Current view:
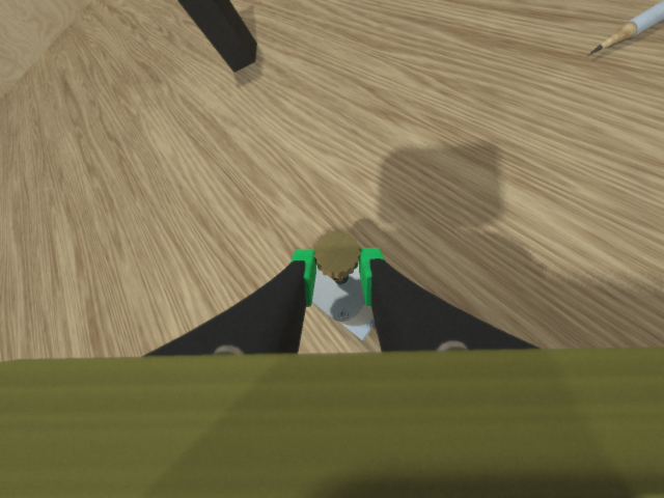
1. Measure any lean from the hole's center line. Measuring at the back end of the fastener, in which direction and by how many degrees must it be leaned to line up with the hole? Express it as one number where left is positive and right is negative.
+22°
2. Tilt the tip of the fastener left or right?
Right
